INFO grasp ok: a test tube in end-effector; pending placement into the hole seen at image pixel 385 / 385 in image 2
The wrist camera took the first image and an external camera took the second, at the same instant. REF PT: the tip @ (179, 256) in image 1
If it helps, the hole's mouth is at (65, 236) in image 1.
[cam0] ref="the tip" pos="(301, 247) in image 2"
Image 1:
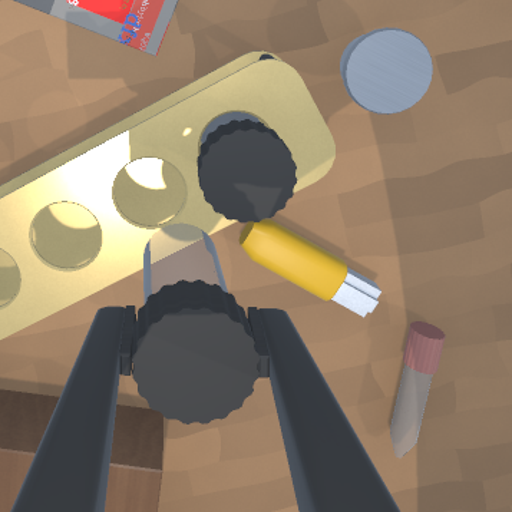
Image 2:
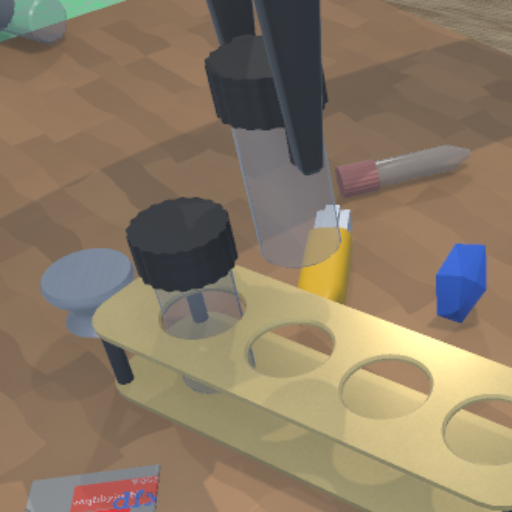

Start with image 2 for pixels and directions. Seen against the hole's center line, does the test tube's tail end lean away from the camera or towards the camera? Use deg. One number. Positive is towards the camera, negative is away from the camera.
-3
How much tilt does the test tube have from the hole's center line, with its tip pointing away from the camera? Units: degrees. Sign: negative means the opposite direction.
-3
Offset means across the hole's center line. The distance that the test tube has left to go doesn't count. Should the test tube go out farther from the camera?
No
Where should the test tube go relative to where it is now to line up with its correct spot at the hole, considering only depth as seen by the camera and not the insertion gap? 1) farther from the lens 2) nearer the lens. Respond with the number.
2
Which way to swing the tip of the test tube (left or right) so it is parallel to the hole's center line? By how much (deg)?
1° left
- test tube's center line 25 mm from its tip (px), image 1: (185, 299)
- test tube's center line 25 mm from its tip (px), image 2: (284, 164)
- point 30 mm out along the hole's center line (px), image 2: (374, 296)
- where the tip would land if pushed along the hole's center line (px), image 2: (314, 313)
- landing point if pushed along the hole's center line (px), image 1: (179, 226)
